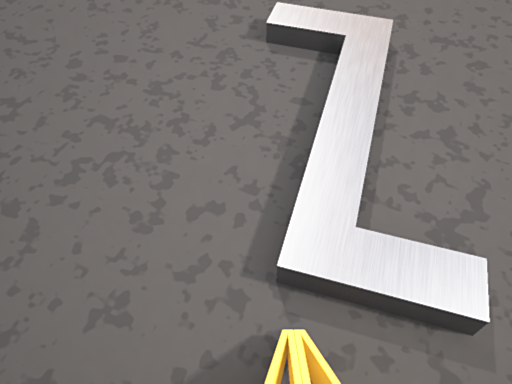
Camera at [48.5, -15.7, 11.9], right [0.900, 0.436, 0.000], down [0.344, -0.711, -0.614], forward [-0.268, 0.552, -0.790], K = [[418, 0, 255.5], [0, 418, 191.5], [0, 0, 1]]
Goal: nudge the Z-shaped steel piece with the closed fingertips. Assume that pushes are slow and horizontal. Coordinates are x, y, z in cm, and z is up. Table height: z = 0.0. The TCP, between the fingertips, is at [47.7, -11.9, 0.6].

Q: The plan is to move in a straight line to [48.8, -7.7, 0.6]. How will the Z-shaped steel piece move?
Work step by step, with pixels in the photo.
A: The push goes from [293, 340] to [374, 236].
In the photo, it goes mostly up.
The center of mass is at [347, 122].
The push's line passes right of the center of mass.
Pushing up, right of the center of mass, turns it counterclockwise.
Answer: It slides, and turns counterclockwise by about 10° (seen from above).
